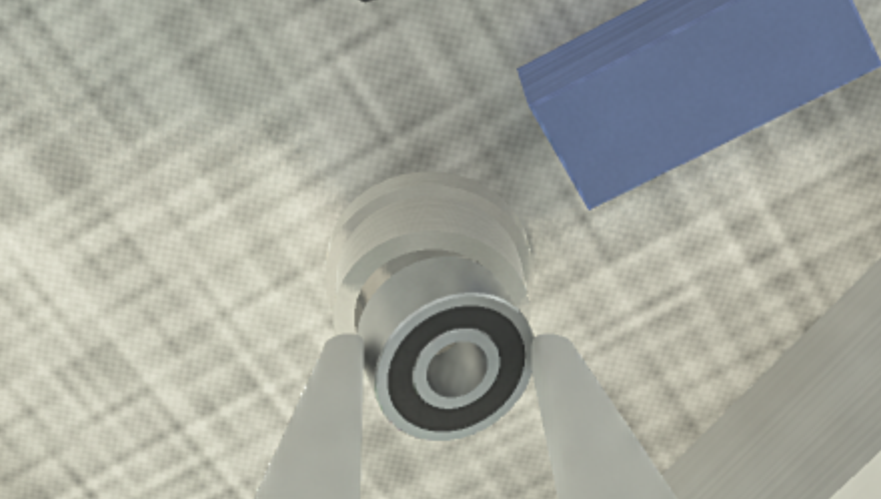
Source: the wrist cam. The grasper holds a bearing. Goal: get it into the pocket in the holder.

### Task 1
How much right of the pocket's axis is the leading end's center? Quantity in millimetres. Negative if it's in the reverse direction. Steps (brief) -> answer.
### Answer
Leading end at (434, 328), pocket at (431, 318)
Gap along the axis ≈ 10.6 mm
Pushed straight in, it lands at (432, 289)
Its miss has a component of 2.0 px right
Scale that way ≈ 6.38 px/mm
Offset = 2.0 / 6.38 = 0.3 mm
Answer: 0.3
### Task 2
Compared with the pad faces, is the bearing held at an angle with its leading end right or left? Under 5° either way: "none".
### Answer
Left
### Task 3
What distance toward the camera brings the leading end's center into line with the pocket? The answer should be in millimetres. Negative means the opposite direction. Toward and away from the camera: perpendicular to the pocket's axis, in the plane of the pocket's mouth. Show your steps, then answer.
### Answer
Leading end at (434, 328), pocket at (431, 318)
Gap along the axis ≈ 10.6 mm
Pushed straight in, it lands at (432, 289)
Its miss has a component of 28.9 px toward the camera
Scale that way ≈ 5.53 px/mm
Offset = 28.9 / 5.53 = 5.2 mm
Answer: -5.2
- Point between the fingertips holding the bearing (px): (447, 353)
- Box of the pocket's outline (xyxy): [354, 249, 509, 383]
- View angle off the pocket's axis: 34°
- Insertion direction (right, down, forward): [0.00, -0.32, 0.95]
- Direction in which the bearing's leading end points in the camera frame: [-0.26, -0.30, 0.92]
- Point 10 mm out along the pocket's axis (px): (434, 356)
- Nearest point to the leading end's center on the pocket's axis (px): (434, 358)
